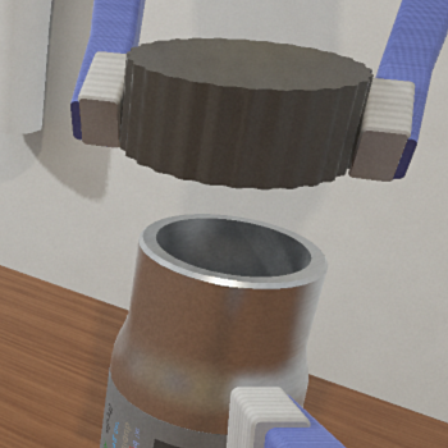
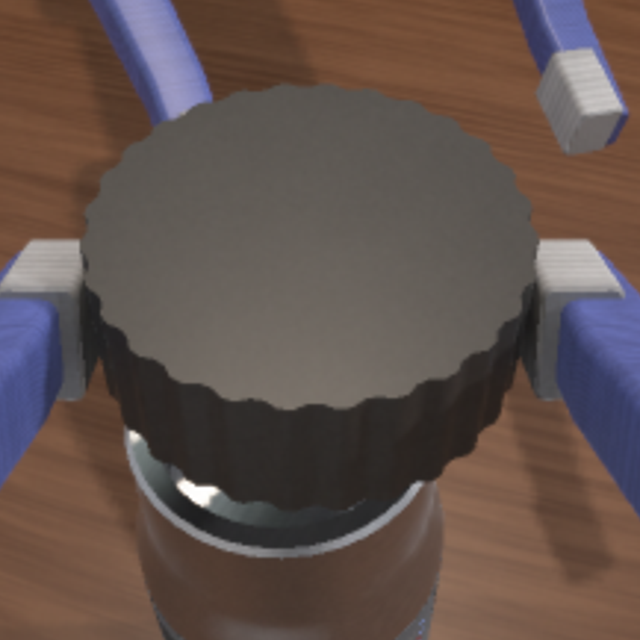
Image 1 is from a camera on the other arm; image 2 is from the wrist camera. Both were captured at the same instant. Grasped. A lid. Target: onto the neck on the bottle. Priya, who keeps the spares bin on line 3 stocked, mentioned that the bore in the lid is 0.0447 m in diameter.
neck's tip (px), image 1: [232, 245]
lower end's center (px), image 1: [232, 150]
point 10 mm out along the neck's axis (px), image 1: [241, 203]
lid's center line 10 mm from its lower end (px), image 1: [240, 103]
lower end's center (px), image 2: [309, 334]
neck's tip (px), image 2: [281, 412]
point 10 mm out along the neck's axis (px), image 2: [278, 369]
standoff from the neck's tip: 2.08 cm
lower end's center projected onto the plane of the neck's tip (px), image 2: [312, 427]
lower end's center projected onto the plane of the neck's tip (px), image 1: [215, 238]

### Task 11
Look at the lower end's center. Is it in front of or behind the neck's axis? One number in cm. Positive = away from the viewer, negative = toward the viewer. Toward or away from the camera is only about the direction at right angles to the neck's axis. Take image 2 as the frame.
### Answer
-0.27

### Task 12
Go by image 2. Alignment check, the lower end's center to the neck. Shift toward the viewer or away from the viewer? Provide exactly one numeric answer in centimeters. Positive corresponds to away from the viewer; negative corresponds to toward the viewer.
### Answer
0.27

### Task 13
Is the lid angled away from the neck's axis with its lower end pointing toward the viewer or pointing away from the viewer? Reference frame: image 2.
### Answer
toward

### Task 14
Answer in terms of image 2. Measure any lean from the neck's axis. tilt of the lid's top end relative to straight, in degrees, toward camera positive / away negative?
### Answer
-2.5°

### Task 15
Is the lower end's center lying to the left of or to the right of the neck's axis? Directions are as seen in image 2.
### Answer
right

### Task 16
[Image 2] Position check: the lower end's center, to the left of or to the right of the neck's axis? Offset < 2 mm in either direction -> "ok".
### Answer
right
